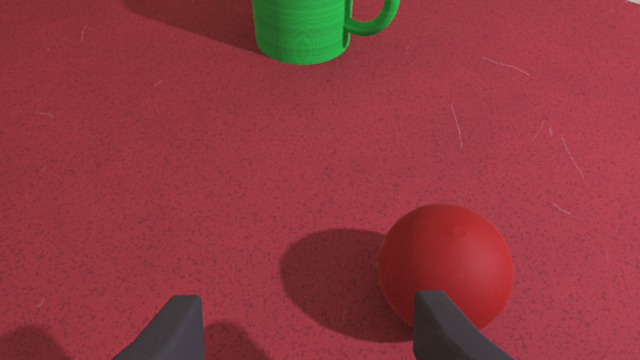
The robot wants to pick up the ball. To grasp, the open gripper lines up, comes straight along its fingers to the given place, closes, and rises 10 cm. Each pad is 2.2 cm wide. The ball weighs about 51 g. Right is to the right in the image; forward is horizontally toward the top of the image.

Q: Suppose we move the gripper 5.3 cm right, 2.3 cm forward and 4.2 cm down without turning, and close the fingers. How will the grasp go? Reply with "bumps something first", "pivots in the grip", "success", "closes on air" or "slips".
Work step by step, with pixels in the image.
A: Open fingertips: [360, 314] and [514, 310]
Their height above the table: 1.6 cm
Way in: clear.
The fingers overlap it by 2.2 cm from their tips.
Width at the pads: 4.9 cm
Once gripped, the pads press on it about 20° from head-on.
Weight: about 51 g
Center of mass: [443, 268]
The pads can hold that.
Answer: success

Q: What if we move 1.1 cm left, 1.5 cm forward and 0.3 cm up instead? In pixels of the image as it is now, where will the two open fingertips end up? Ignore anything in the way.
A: [175, 279] and [375, 275]

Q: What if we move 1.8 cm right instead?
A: [260, 328] and [469, 324]
